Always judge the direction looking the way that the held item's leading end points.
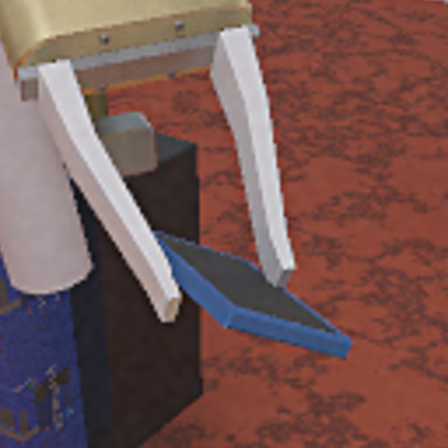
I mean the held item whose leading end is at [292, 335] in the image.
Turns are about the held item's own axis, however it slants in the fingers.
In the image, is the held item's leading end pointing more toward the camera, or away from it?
Toward
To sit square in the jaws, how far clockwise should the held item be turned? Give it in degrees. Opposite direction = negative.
28
